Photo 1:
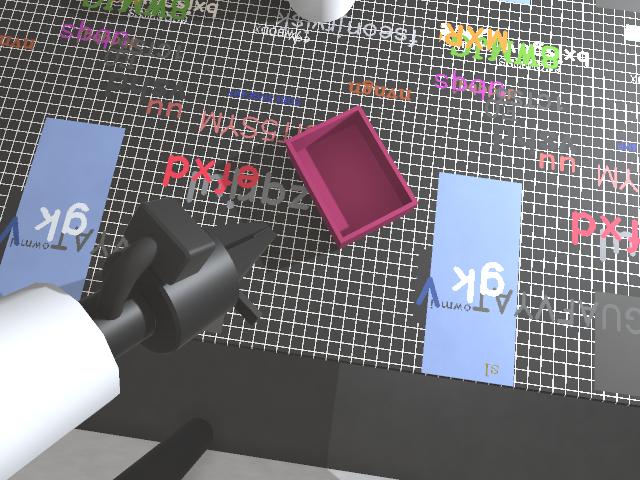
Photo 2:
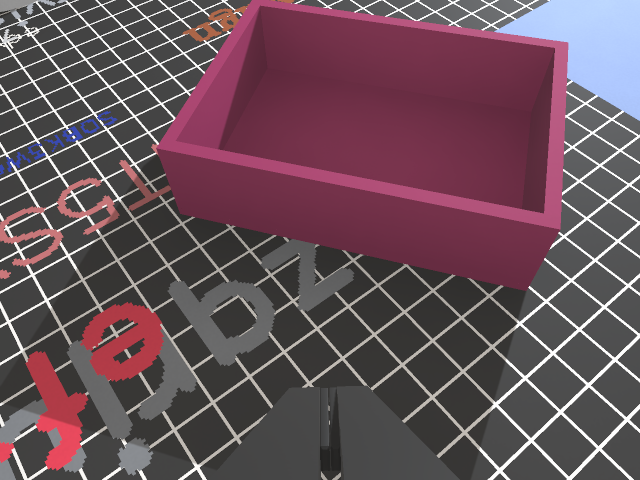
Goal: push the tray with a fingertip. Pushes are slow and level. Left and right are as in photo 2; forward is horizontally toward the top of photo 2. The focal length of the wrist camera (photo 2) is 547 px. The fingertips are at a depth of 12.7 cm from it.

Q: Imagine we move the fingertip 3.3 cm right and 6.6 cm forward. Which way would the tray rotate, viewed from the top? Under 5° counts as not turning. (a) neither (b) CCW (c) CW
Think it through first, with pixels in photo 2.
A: The push goes from [328, 397] to [434, 183].
In photo 2, it goes mostly up.
The center of mass is at [373, 138].
The push's line passes right of the center of mass.
Pushing up, right of the center of mass, turns it counterclockwise.
Answer: b

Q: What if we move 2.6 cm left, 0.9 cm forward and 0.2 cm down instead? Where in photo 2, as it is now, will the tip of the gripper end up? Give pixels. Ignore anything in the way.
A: [221, 363]
